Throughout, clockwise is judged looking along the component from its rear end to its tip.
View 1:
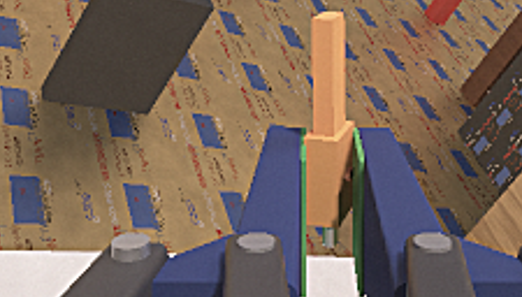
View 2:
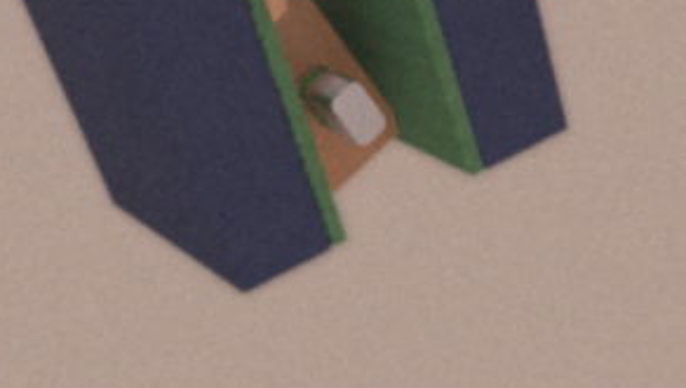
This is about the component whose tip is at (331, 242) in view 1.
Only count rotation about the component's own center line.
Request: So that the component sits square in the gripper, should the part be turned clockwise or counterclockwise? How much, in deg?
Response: 17.9° counterclockwise
